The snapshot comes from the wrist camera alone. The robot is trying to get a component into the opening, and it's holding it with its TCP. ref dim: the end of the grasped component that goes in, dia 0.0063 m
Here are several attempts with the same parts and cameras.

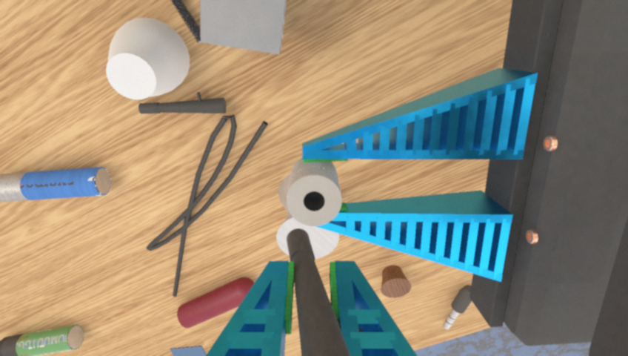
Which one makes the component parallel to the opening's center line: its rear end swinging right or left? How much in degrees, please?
left, 9°

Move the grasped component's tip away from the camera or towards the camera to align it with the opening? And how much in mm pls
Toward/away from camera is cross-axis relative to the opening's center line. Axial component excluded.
towards, 1.6 mm
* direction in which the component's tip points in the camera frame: [-0.16, -0.37, 0.92]

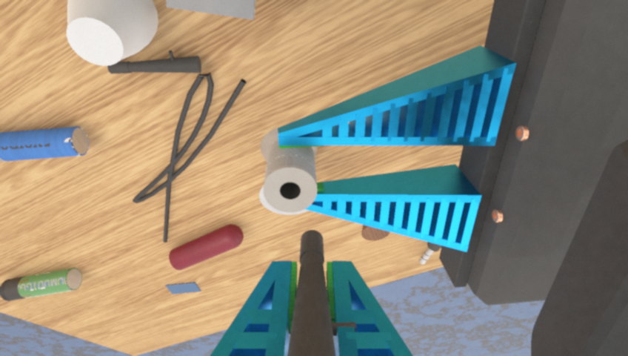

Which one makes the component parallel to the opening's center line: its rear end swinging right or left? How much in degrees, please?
right, 2°

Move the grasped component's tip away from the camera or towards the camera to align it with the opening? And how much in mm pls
away, 1.4 mm
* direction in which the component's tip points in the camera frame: [0.00, -0.34, 0.94]

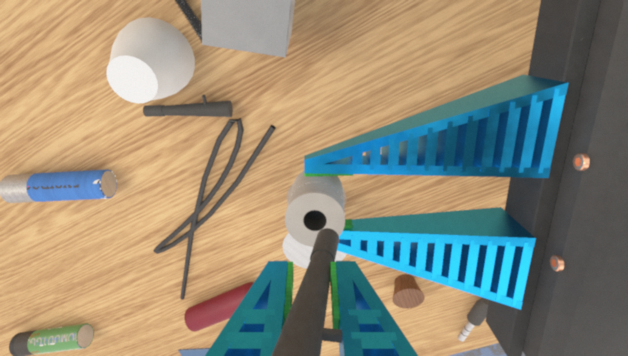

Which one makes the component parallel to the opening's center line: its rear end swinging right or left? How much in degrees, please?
right, 7°

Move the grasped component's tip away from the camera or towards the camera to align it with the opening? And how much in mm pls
away, 0.5 mm
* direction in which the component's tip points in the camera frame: [0.17, -0.37, 0.91]

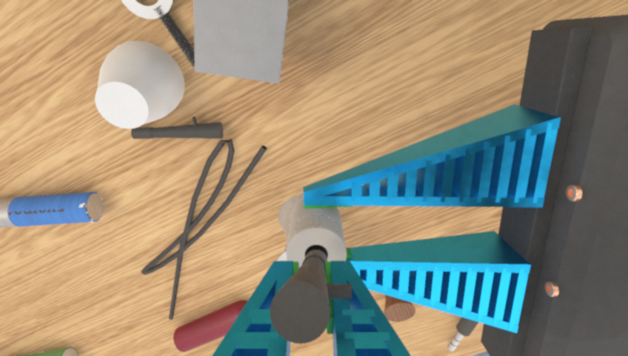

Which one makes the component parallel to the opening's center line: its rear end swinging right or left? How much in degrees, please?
right, 3°

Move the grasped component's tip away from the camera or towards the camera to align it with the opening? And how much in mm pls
away, 3.3 mm
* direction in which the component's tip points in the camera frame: [0.06, 0.06, 1.00]

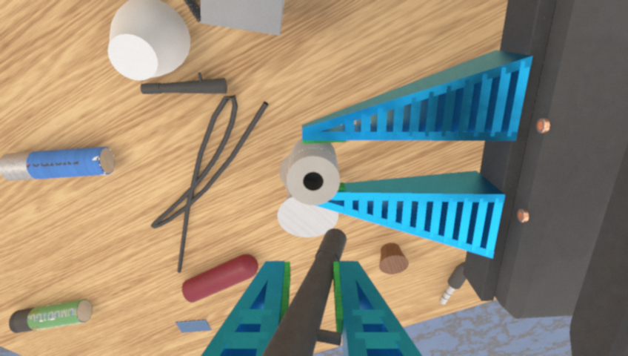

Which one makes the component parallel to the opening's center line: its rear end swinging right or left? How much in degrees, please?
right, 15°

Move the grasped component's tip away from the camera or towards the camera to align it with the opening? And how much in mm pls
towards, 4.4 mm
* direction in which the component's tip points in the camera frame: [0.26, -0.38, 0.89]
